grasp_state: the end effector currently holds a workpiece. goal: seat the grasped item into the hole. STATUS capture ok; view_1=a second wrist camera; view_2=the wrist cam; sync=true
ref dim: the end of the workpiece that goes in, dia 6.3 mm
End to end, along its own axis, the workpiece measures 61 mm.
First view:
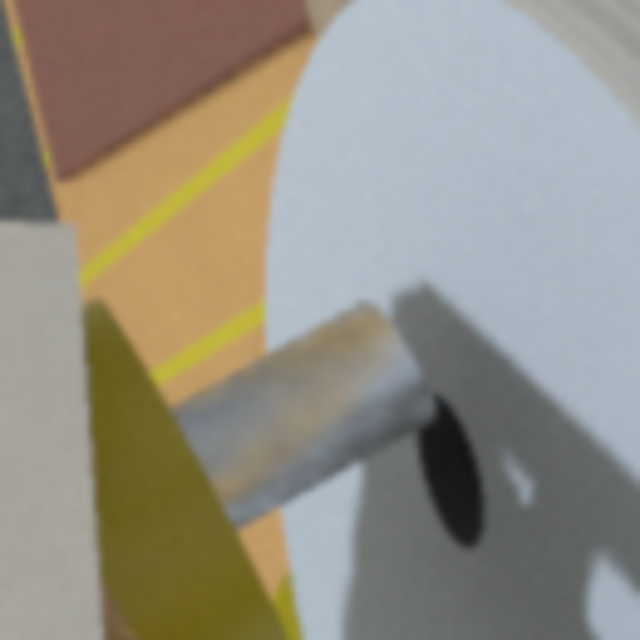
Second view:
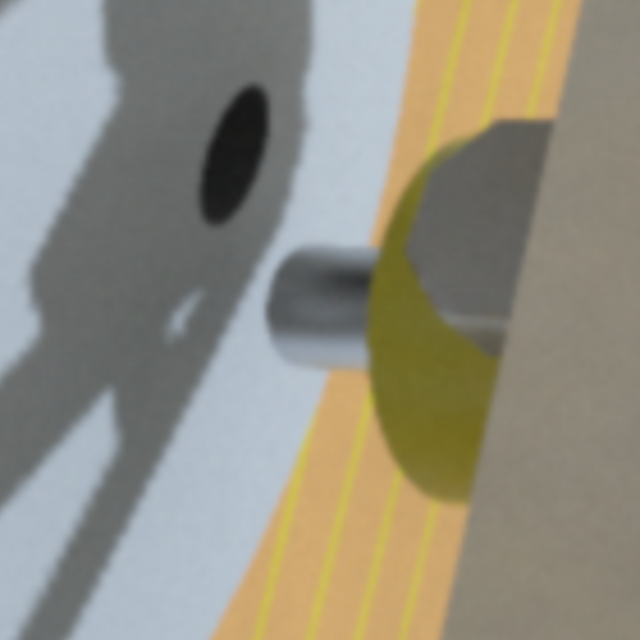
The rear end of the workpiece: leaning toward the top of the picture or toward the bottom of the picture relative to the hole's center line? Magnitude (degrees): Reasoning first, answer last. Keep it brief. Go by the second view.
Tip at (301, 305)
10 mm back along its center line: (459, 315)
If it were straight, that would be at (476, 360)
The difference has a component of 38.2 px toward the top of the picture
At about 20.47 px/mm, that's 38.2 / 20.47 = 1.9 mm
Its rear end leans asin(1.9 / 10) = 11° that way, so its tip points toward the bottom of the picture
So: 11 degrees up
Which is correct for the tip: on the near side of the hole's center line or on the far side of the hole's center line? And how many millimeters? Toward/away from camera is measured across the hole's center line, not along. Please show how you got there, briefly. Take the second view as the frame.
The second view: tip at (301, 305), hole at (235, 155)
The first view: tip at (402, 357), hole at (449, 471)
Let g be the gap along the axis, d the offset away from the second view's camera, and s the offset downward in the second view
s ≈ 6.2 mm
In the second view it looks 5.7 mm out along the axis: 0.92 g + 0.39 d - 0.01 s = 5.7
In the first view it looks -5.4 mm across the axis (down is positive): -0.99 d + 0.14 s = -5.4
Solving: g = 3.6 mm, d = 6.3 mm
So: 6.3 mm to the far side
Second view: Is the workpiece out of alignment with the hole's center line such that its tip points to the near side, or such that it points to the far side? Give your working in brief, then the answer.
If it were straight, the workpiece would be seen about 69° from end-on
It's seen about 52° from end-on
Its rear end leans 69 - 52 = 17° to the near side, so its tip points to the far side
So: Far side
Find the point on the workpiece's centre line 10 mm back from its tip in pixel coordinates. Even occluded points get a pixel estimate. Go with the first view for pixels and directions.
(211, 464)
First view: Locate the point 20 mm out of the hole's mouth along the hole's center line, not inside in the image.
(53, 567)
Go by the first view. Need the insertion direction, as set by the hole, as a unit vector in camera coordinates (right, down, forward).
[0.95, -0.16, 0.27]
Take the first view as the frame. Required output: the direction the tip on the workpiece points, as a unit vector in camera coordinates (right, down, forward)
[0.88, -0.46, 0.11]
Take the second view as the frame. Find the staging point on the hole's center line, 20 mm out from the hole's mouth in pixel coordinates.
(597, 263)
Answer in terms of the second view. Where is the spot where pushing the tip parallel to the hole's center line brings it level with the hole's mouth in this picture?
(241, 286)
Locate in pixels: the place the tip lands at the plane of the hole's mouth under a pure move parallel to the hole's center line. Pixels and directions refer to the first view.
(472, 341)
